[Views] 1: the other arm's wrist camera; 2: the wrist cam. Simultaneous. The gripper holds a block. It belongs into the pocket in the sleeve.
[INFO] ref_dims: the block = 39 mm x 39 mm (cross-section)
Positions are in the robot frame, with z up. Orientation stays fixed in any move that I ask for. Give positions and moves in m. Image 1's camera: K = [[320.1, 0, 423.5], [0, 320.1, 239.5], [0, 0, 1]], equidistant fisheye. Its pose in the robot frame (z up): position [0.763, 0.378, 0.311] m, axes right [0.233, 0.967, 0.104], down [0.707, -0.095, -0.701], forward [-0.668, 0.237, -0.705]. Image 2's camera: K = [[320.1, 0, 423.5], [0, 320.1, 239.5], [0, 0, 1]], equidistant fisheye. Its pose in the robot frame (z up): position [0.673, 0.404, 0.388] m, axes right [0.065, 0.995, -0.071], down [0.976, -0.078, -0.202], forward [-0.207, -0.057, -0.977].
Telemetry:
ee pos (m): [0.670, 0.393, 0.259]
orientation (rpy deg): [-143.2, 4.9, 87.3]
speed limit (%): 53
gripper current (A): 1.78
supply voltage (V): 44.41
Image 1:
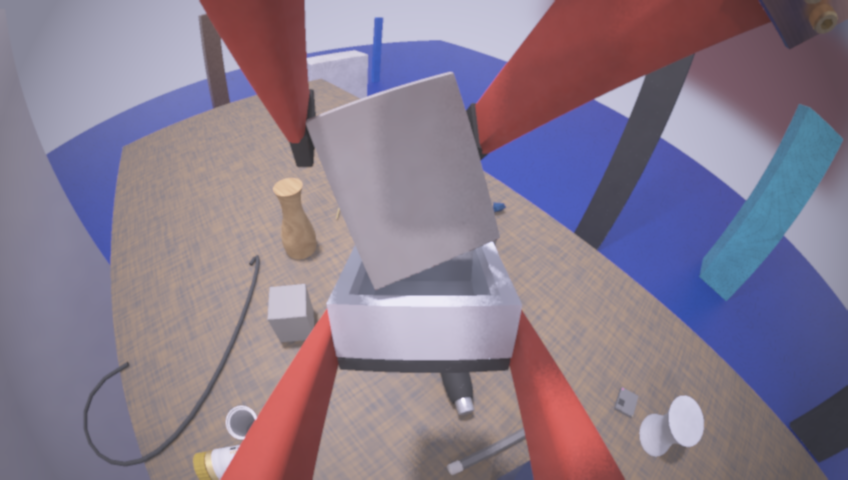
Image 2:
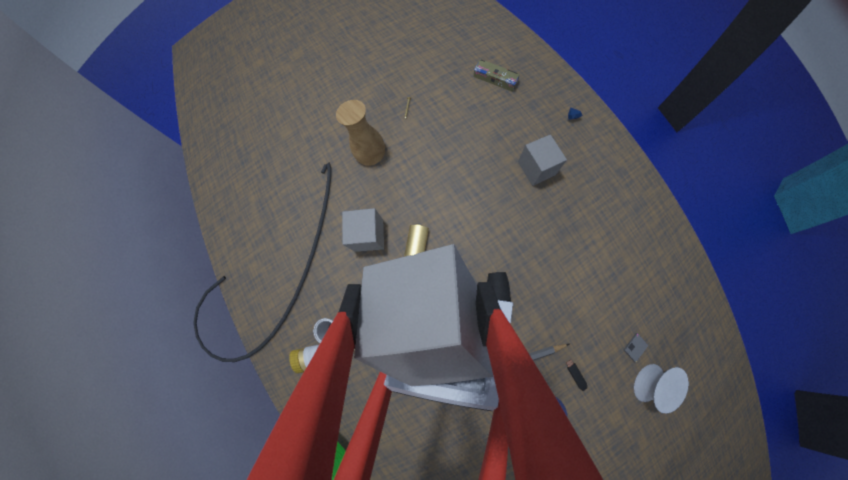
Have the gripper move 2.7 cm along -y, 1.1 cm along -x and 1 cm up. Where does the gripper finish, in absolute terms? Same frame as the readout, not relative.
[0.659, 0.366, 0.269]

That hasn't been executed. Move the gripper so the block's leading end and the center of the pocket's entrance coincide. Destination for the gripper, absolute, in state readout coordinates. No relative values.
[0.671, 0.394, 0.250]
